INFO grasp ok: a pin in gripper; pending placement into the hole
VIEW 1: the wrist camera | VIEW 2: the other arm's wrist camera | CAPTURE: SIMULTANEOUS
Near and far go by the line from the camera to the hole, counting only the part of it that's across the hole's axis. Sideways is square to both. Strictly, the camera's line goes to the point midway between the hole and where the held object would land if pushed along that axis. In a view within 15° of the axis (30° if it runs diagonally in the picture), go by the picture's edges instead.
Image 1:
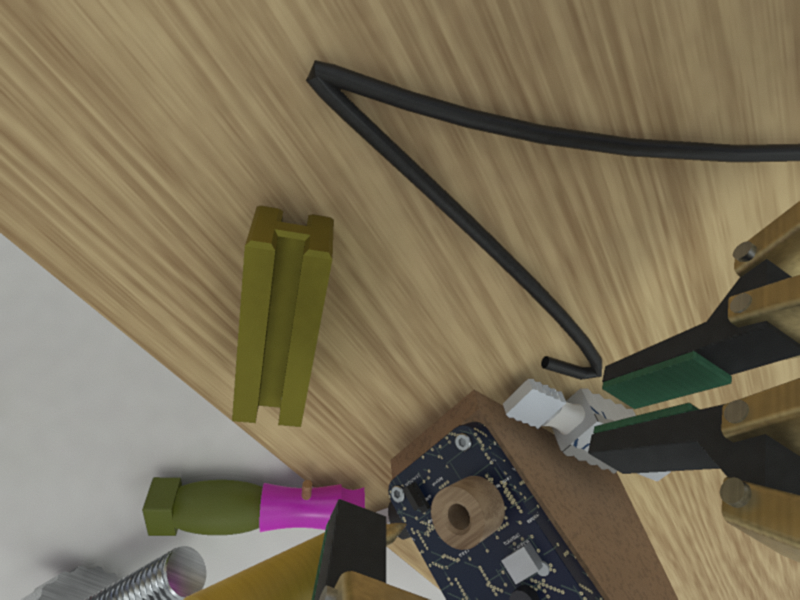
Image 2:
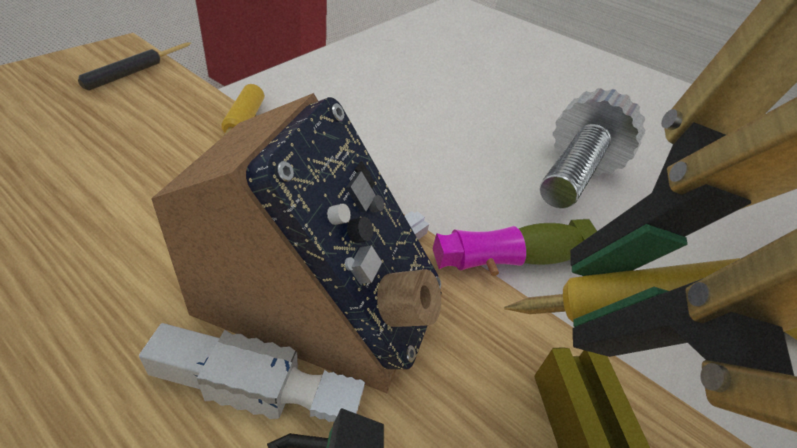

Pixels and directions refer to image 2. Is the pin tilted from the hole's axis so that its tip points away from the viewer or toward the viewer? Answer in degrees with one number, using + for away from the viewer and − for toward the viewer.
-1
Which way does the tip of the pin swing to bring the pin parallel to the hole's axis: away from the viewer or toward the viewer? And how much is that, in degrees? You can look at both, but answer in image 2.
1° away
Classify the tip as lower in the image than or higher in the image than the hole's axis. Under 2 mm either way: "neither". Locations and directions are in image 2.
lower
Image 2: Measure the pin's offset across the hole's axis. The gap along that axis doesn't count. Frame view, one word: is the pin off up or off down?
down
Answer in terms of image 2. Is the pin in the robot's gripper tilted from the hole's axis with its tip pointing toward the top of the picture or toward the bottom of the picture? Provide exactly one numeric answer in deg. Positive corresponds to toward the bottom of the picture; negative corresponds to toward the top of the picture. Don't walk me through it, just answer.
+2
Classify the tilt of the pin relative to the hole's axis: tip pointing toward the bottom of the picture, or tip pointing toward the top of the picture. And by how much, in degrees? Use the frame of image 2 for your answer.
2° down
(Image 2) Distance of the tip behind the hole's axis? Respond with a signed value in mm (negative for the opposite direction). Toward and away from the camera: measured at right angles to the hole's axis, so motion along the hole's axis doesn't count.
+2
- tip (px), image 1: (405, 524)
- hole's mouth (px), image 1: (456, 517)
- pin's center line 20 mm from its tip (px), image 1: (354, 552)
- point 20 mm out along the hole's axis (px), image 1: (420, 539)
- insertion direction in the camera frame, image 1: [0.58, 0.04, 0.81]
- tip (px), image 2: (504, 308)
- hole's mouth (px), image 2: (428, 296)
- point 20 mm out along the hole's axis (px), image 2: (484, 292)
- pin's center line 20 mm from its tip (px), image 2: (572, 301)
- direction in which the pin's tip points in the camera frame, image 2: [-0.85, 0.18, 0.50]
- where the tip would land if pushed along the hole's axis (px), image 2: (432, 312)
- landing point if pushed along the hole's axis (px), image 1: (452, 498)
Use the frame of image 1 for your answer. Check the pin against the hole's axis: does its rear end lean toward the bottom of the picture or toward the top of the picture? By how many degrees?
0°
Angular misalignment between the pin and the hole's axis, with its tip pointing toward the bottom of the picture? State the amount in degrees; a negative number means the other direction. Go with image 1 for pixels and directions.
0
